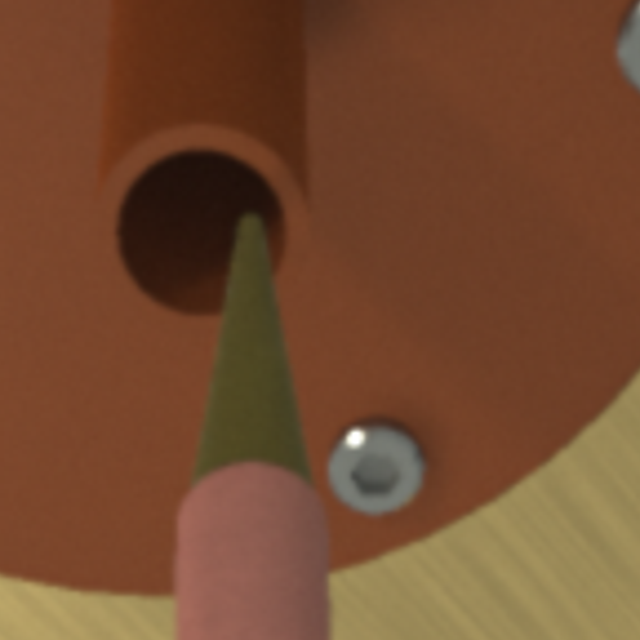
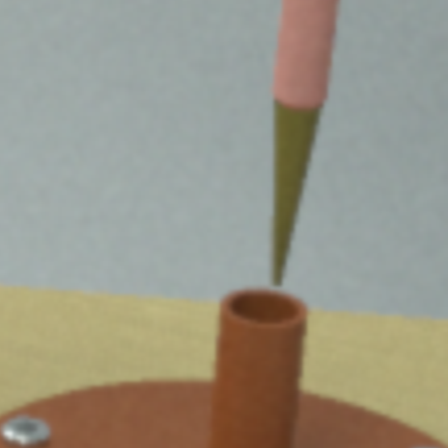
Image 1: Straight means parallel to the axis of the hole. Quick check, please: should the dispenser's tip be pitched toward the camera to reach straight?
No
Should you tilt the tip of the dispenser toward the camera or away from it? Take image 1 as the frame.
away
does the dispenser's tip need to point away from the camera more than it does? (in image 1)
yes
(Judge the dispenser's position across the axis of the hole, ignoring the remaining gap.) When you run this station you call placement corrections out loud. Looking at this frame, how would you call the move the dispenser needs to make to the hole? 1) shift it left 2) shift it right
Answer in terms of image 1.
1
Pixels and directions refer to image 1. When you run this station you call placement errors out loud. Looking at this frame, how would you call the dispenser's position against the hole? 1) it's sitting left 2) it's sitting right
2
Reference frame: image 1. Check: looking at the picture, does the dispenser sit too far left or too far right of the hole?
Too far right
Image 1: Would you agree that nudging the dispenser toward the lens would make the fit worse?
Yes
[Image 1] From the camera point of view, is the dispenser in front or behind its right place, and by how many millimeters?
In front, 2 mm
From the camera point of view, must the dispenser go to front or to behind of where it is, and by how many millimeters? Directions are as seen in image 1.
To behind, 2 mm
